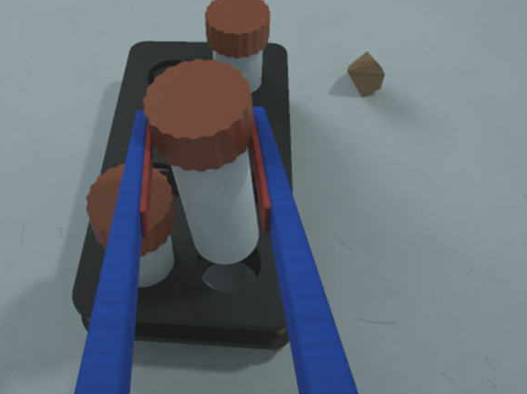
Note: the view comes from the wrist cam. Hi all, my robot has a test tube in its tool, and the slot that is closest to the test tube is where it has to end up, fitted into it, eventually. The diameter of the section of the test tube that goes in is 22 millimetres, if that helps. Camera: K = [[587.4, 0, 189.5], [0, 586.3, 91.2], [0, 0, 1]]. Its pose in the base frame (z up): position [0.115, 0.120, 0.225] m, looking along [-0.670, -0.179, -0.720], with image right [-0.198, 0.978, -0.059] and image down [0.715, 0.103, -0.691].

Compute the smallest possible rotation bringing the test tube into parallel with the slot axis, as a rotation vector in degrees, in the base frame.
[-5, -1, 0]
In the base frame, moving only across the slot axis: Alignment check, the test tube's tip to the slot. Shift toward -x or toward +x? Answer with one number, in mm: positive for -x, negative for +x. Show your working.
Move to the right ≈ 0.8 mm, along [-0.18, 0.98, 0.00]
Move away from the viewer ≈ -0.5 mm, along [-0.98, -0.18, 0.00]
x: 0.8 × -0.18 + -0.5 × -0.98 = 0.3 mm
Answer: -0.3
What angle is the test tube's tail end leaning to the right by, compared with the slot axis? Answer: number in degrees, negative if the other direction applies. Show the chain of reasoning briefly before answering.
Lower end at (226, 235)
50 mm back along its center line: (206, 143)
If it were straight, that would be at (223, 142)
The difference has a component of 17.0 px to the left
At about 3.62 px/mm, that's 17.0 / 3.62 = 4.7 mm
Its tail end leans asin(4.7 / 50) = 5° that way, so its lower end points to the right
Answer: -5
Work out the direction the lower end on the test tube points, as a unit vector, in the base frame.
[-0.02, 0.09, -1.00]
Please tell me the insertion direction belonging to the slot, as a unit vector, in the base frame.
[0.00, 0.00, -1.00]
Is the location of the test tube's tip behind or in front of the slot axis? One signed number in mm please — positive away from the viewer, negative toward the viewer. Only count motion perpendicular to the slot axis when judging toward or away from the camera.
+0.5
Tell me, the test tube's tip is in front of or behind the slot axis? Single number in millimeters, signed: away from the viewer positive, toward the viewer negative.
+0.5
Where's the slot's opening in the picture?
(229, 261)
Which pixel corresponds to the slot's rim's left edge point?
(196, 262)
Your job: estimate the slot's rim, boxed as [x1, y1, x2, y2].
[196, 233, 261, 292]
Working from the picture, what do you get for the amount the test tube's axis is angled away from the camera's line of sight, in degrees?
30 deg
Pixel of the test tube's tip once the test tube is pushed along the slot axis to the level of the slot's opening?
(226, 260)
